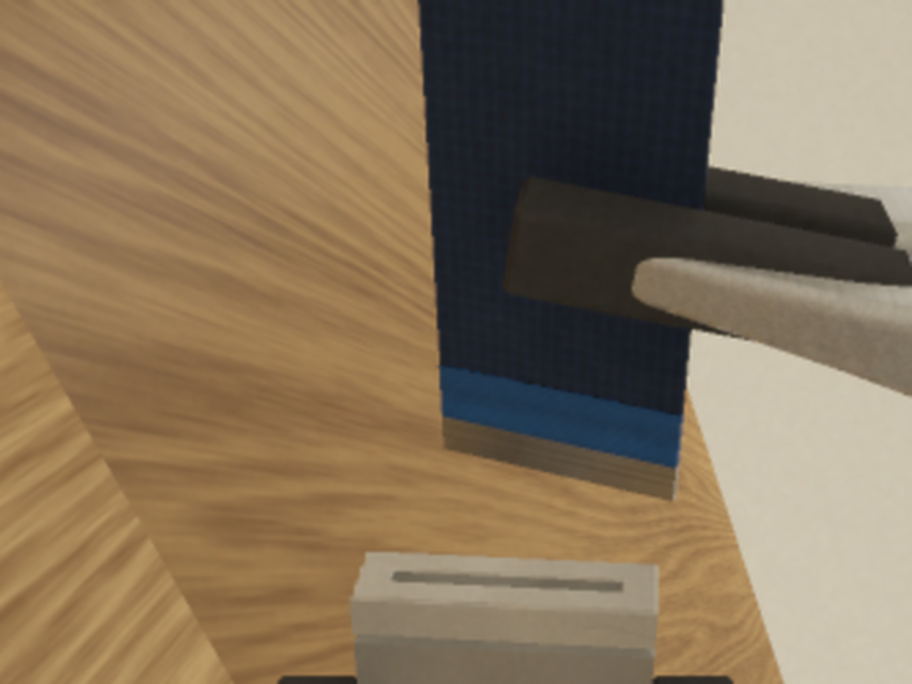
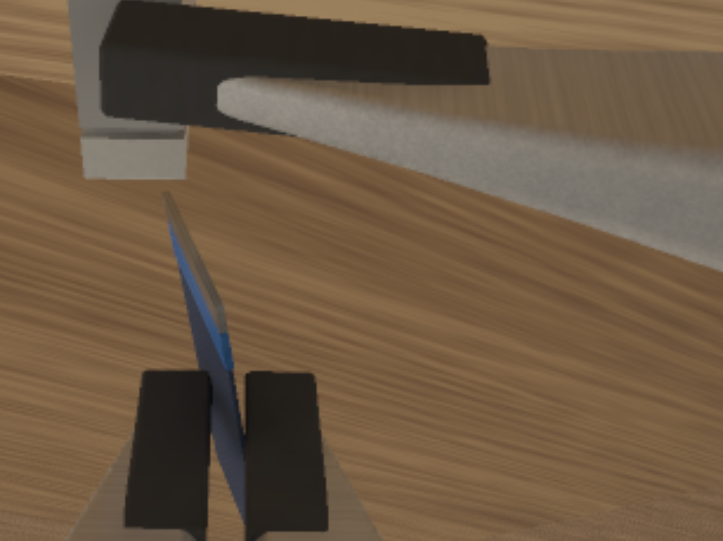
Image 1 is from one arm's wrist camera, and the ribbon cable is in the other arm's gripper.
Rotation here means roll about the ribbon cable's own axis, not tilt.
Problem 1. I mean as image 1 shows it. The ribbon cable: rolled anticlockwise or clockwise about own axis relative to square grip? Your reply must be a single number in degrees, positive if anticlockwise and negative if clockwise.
-17
